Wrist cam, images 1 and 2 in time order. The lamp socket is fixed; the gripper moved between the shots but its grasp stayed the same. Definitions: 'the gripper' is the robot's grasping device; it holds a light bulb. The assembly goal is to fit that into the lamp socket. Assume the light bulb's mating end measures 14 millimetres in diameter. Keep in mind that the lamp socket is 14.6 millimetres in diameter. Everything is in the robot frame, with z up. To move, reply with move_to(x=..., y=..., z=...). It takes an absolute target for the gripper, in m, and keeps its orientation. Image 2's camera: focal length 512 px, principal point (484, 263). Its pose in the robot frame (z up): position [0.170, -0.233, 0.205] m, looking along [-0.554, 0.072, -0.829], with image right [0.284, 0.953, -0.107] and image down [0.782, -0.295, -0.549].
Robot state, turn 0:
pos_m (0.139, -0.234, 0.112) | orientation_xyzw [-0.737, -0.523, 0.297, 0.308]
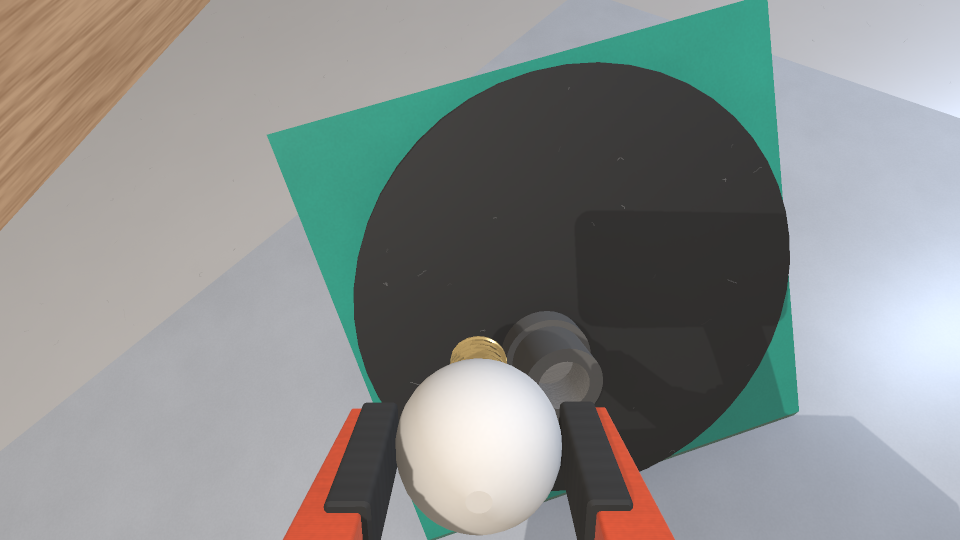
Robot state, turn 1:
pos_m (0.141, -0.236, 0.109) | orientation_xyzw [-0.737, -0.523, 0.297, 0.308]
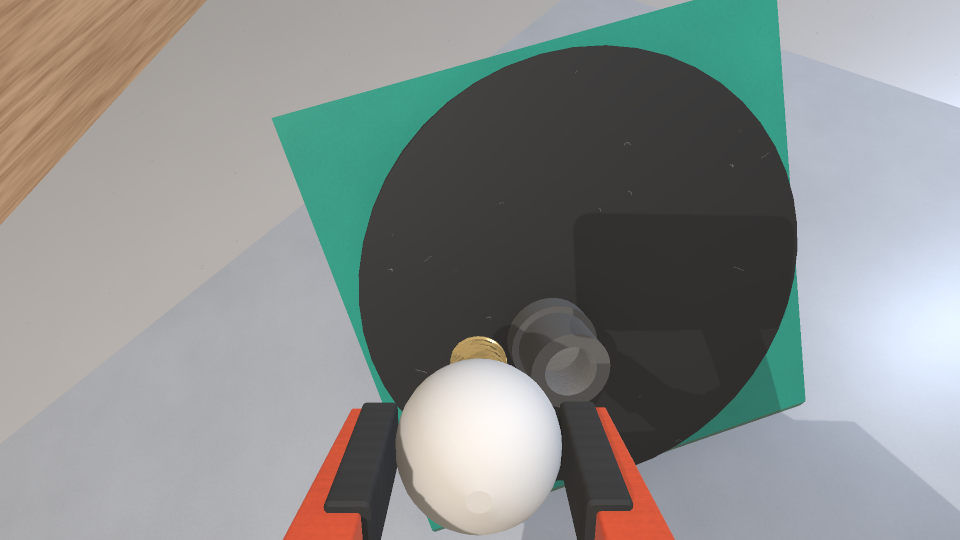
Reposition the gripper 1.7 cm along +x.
move_to(x=0.158, y=-0.236, z=0.109)
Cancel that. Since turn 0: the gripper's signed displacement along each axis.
(0.002, -0.002, -0.003)
